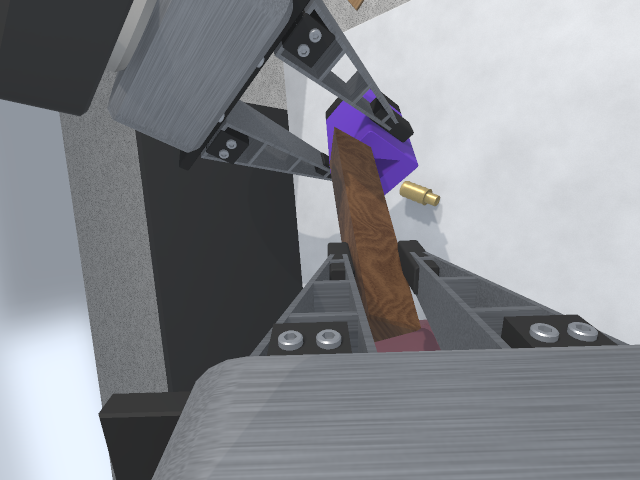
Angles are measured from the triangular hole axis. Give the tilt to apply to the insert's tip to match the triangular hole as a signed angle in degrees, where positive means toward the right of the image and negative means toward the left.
+2.4°
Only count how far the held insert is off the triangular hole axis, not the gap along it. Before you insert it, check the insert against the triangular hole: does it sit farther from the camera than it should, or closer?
Closer
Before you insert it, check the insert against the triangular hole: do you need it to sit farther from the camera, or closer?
Farther
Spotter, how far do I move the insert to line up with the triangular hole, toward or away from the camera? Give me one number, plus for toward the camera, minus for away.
-21.8 mm
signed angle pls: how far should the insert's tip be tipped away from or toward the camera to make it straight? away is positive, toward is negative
+2.4°
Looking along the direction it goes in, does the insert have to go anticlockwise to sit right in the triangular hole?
Yes
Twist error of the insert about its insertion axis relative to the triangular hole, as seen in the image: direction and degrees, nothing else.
clockwise 26.7°
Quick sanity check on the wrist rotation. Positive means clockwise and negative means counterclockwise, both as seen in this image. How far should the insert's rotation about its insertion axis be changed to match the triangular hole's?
-26.7°
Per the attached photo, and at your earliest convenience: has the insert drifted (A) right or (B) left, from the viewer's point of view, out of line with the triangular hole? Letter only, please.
B
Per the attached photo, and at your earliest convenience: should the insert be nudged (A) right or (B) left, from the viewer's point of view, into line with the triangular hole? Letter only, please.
A
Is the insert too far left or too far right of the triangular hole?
left
